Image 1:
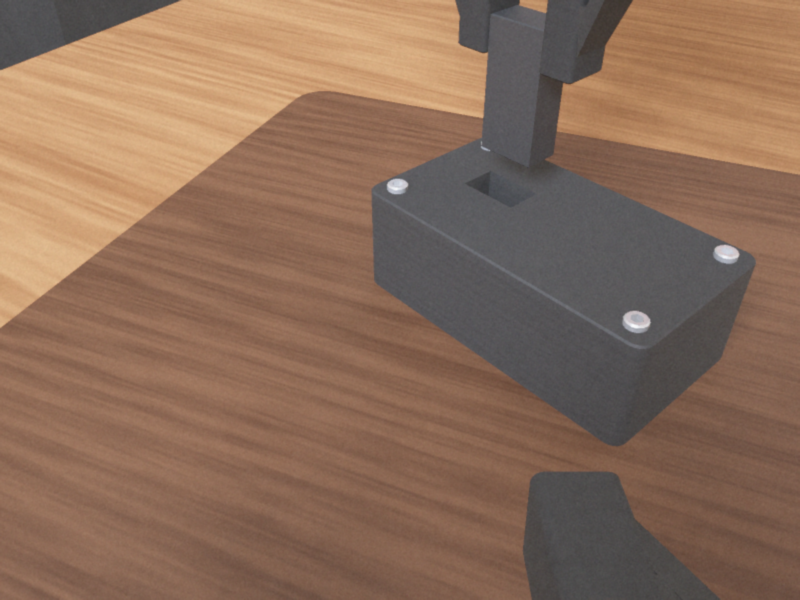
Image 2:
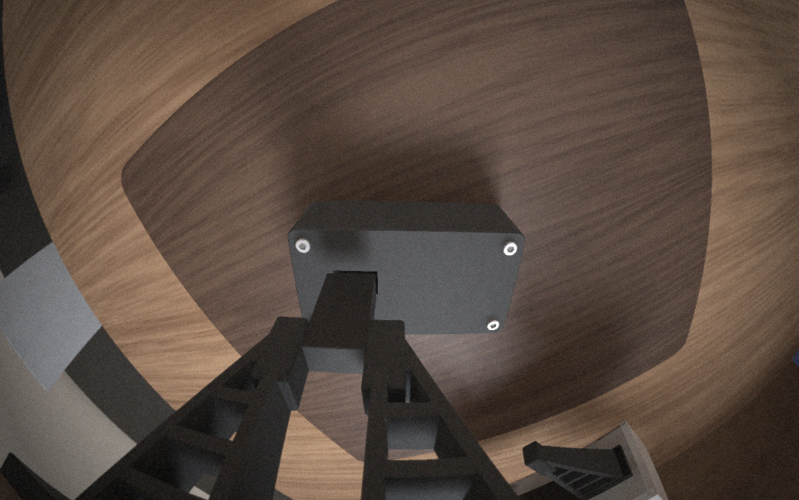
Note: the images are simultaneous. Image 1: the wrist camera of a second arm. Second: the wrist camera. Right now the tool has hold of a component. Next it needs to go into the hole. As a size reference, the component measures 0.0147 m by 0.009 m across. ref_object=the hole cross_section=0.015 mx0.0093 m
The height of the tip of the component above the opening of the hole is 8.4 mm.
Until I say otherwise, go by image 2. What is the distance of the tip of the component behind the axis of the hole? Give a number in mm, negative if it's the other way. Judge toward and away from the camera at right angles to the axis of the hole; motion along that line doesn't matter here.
-4.5

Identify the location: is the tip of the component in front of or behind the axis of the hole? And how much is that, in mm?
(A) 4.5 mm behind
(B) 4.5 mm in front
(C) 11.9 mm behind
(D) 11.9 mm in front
B

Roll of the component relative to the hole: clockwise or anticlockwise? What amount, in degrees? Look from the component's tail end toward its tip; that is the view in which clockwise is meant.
Anticlockwise, 1°

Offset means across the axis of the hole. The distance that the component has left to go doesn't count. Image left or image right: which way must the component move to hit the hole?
Image right

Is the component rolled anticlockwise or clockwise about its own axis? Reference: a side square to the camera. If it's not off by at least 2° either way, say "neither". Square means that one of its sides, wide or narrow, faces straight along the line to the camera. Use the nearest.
Anticlockwise
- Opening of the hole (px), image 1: (500, 188)
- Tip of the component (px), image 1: (516, 151)
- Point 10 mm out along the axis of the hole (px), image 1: (503, 151)
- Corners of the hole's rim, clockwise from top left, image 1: (464, 183), (490, 170), (537, 193), (510, 207)
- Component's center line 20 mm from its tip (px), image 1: (525, 69)
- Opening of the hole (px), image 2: (355, 282)
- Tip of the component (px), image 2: (352, 285)
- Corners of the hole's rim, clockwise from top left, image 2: (332, 270), (377, 271), (378, 294), (335, 293)
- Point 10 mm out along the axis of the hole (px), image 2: (351, 300)
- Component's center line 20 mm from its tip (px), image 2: (342, 328)
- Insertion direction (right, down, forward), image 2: [0.00, -0.46, 0.89]
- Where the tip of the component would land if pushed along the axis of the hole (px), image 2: (355, 271)
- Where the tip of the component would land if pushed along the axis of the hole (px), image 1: (513, 182)
